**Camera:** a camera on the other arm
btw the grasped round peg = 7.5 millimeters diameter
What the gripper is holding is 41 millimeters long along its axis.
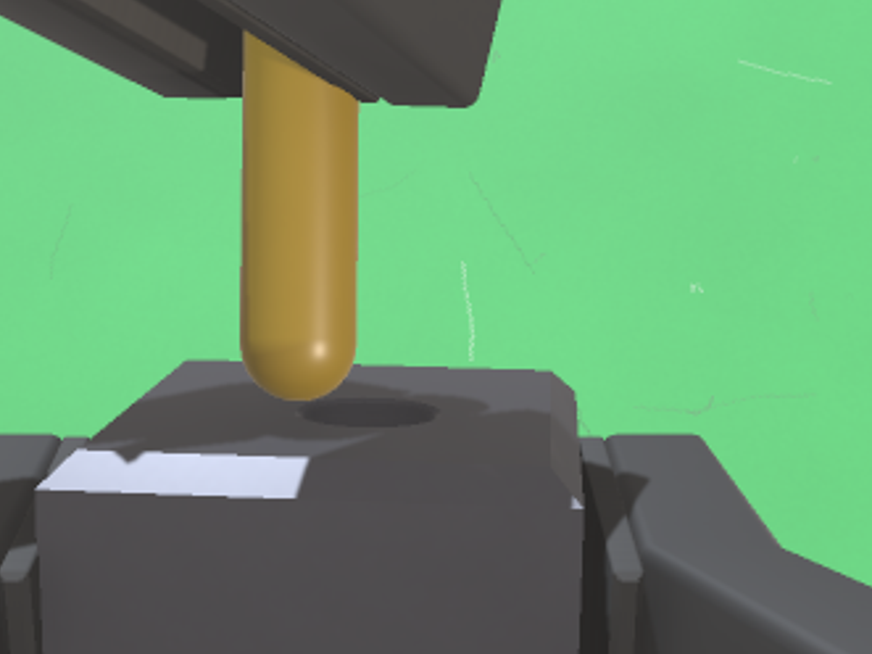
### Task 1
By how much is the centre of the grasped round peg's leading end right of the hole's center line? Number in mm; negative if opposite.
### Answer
-4.7

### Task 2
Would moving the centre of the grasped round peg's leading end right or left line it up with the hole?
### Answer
right

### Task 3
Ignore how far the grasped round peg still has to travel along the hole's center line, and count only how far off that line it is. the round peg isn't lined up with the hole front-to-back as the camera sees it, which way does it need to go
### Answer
back, away from the camera

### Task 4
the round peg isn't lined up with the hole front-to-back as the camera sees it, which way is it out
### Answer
forward, toward the camera

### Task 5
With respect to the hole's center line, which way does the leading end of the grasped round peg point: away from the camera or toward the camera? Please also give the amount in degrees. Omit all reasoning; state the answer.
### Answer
15° toward

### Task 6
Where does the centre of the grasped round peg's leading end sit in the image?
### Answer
(297, 400)

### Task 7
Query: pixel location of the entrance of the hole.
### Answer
(368, 411)

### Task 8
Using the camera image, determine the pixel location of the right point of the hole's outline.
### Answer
(437, 412)

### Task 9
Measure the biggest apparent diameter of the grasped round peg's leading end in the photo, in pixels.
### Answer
54

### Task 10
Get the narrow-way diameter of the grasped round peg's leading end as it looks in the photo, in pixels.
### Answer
3

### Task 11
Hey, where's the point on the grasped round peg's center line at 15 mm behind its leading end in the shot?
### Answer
(300, 168)

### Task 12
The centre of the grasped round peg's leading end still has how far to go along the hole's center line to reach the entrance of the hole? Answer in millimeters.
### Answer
1.9 mm

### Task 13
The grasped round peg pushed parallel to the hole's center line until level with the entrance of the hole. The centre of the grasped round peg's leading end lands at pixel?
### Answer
(297, 429)

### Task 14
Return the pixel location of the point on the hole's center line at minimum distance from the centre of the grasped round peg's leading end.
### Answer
(369, 383)

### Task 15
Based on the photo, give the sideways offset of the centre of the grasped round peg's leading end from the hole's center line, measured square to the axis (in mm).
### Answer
7.5
